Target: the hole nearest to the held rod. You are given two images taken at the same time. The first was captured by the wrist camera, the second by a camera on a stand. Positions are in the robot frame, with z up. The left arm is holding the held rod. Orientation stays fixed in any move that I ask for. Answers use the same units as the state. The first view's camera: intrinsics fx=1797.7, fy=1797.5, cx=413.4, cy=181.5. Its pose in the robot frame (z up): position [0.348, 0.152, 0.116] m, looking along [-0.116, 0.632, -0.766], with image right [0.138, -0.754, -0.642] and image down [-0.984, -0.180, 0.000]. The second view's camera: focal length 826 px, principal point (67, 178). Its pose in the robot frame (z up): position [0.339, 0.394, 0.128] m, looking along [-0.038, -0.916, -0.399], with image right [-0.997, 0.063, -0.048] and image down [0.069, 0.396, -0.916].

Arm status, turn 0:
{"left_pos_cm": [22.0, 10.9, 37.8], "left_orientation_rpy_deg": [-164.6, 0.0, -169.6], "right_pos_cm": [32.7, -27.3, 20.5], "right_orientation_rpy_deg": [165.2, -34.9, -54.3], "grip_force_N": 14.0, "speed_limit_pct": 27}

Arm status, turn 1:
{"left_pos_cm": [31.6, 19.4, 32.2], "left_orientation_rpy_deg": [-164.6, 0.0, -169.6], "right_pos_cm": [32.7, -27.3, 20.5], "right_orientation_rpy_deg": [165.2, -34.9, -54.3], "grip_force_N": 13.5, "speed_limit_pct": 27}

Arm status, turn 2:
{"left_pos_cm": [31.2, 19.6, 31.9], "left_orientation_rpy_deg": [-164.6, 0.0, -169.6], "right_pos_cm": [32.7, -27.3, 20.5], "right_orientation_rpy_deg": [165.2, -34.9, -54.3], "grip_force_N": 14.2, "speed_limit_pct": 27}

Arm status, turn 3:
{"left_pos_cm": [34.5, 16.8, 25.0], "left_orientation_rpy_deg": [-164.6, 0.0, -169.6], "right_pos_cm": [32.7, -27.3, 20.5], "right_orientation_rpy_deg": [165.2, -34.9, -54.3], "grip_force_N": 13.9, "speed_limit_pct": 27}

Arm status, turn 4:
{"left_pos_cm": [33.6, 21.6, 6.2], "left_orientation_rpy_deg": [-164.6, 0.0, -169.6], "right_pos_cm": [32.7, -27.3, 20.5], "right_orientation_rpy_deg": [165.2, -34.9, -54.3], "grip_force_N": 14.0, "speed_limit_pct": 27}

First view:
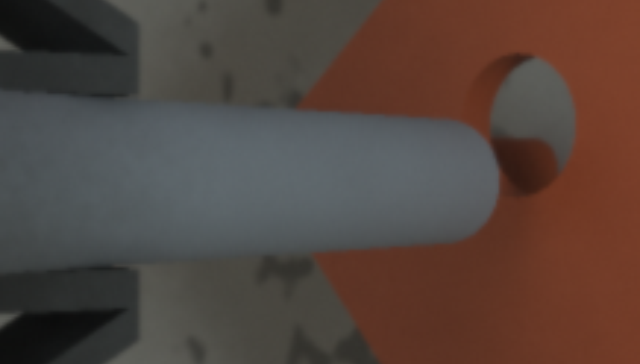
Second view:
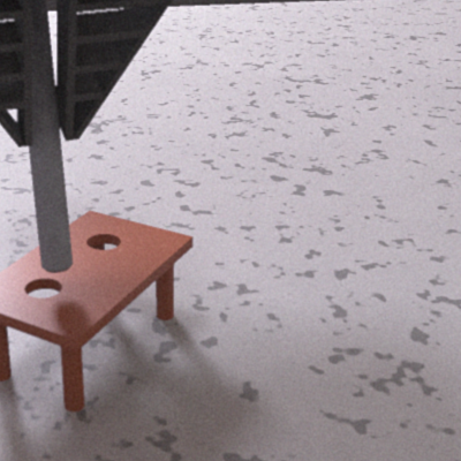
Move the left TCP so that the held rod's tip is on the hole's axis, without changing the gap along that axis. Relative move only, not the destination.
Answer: [0.4, -0.1, 0.0]
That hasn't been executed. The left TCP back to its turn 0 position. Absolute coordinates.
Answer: [22.0, 10.9, 37.8]
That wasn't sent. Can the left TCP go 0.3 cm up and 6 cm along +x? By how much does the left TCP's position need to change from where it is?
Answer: [6.0, 0.0, 0.3]
